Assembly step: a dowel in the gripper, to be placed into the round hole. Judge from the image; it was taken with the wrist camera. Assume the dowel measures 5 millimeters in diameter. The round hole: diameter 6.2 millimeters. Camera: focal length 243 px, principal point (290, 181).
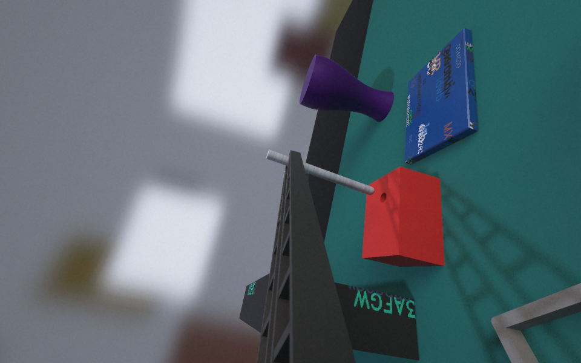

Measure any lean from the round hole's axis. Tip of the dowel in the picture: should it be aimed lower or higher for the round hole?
higher
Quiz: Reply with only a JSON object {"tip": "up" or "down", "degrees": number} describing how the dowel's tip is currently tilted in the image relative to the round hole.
{"tip": "down", "degrees": 4}
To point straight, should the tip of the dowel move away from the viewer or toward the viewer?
toward
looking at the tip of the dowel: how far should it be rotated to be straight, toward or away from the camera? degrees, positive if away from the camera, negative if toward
-2°
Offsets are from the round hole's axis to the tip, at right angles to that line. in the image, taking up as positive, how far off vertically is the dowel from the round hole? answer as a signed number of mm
+1.6 mm
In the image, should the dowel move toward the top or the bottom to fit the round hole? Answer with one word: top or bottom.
bottom
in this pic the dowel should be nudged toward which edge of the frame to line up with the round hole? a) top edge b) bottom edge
b
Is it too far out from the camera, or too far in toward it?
Too far in toward the camera, 2.8 mm.
